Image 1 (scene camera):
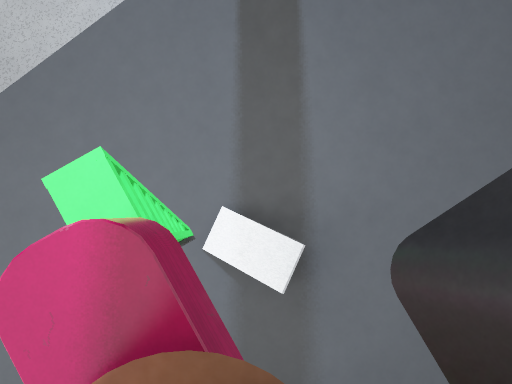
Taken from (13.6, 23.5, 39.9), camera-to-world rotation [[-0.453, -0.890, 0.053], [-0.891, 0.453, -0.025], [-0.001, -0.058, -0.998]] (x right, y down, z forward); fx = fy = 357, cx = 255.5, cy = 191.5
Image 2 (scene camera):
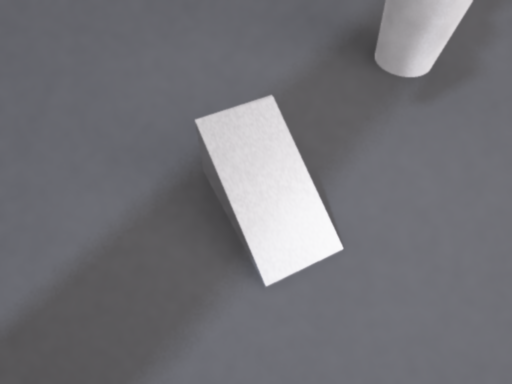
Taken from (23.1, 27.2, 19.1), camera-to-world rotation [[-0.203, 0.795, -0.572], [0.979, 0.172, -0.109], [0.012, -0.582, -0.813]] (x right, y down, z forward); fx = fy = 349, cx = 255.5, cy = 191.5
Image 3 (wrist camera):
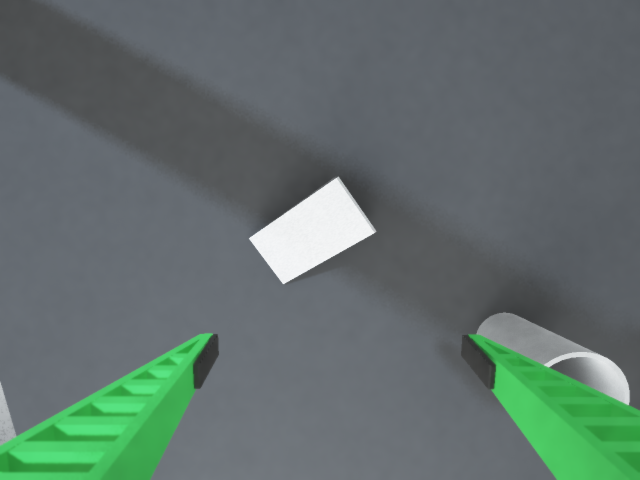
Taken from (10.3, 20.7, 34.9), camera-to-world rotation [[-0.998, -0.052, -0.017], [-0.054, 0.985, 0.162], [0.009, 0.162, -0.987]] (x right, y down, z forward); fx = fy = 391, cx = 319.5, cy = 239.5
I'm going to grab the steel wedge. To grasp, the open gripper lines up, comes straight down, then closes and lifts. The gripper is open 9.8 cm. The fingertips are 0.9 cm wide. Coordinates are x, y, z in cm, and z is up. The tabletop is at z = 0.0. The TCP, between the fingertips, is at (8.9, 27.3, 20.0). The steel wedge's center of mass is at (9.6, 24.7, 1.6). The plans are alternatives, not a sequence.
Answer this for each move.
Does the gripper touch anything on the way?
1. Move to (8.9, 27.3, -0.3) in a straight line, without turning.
Yes.
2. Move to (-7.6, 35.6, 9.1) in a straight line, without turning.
Yes.
